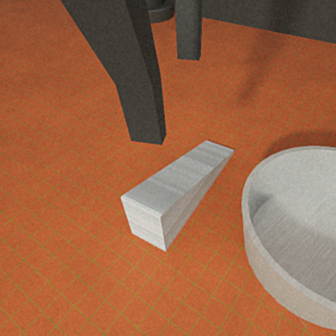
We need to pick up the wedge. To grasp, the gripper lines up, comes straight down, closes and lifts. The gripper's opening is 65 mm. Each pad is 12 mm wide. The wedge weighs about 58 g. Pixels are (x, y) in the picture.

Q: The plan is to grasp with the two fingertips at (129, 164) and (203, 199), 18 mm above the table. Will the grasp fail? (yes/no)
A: no
